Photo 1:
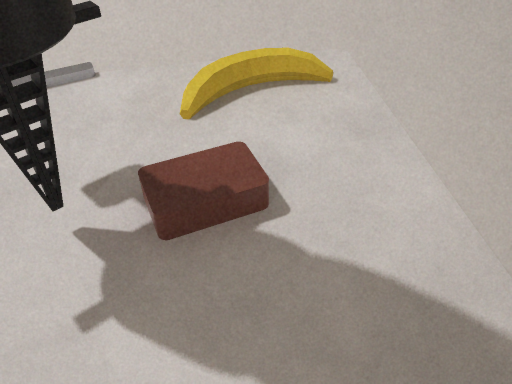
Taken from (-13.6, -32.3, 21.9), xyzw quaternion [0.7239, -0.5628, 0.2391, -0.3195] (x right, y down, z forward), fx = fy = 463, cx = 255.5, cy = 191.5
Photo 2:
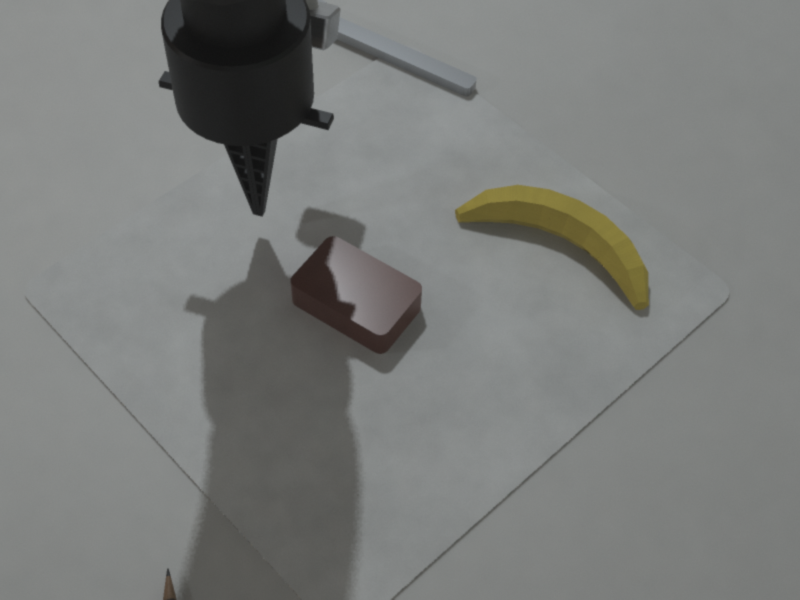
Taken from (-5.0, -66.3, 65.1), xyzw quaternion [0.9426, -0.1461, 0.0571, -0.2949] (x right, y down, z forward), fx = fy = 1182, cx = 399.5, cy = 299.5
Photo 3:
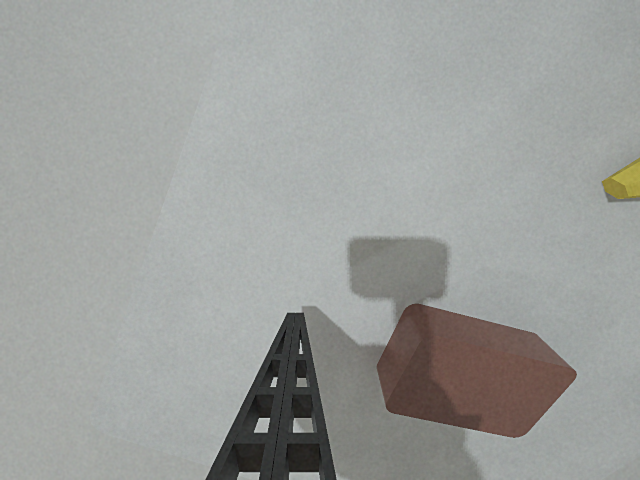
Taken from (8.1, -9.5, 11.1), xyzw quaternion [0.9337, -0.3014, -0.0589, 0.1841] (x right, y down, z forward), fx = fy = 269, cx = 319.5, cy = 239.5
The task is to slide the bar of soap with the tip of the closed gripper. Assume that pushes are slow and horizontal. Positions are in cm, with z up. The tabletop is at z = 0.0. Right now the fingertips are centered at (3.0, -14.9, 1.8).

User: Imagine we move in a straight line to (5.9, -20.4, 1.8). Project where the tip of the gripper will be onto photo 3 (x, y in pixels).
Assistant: (418, 364)

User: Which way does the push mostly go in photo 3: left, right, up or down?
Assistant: right

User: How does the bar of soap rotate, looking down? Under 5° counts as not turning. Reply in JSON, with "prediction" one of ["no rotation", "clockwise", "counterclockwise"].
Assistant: {"prediction": "no rotation"}

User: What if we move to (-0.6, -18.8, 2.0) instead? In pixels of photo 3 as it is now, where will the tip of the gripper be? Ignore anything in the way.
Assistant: (286, 408)

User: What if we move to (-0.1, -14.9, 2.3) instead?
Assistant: (239, 358)

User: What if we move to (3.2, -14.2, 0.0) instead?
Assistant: (293, 281)

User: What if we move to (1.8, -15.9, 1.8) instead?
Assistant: (288, 345)

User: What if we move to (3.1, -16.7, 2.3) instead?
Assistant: (323, 352)
